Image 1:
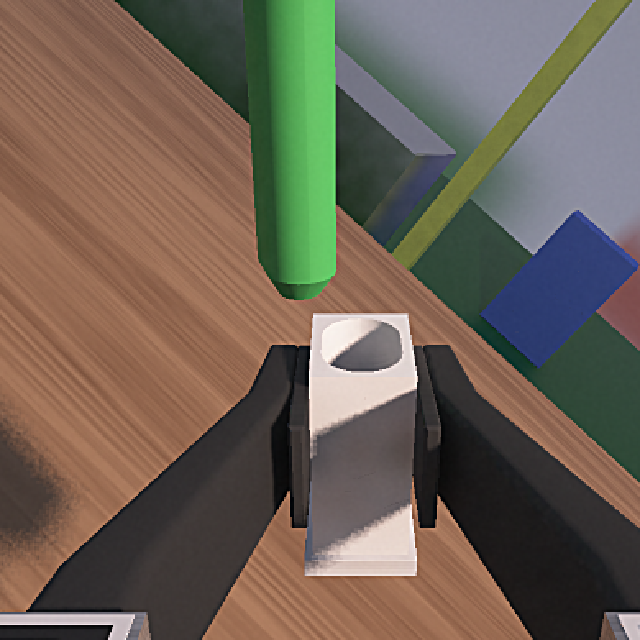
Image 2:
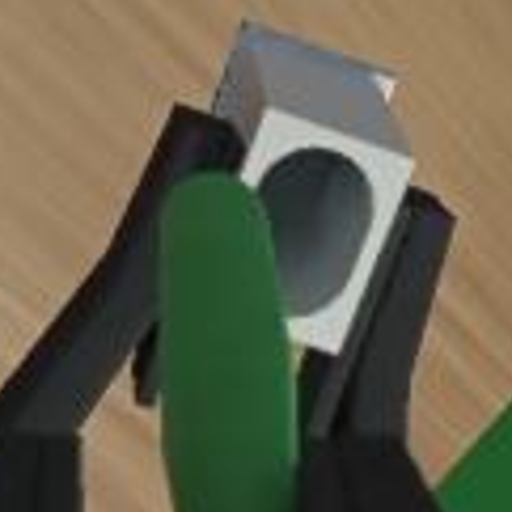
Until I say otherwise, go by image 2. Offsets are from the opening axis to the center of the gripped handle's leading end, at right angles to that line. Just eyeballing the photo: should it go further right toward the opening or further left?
It should go further right.
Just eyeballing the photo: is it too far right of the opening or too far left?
It's too far left.
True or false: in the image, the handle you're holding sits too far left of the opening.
True
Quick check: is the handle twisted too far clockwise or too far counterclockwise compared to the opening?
counterclockwise
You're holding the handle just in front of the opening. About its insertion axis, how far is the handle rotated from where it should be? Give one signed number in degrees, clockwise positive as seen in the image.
-17°
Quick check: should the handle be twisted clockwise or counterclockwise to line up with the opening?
clockwise
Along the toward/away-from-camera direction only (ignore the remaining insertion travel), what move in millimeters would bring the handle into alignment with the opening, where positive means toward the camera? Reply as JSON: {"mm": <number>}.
{"mm": -4.0}
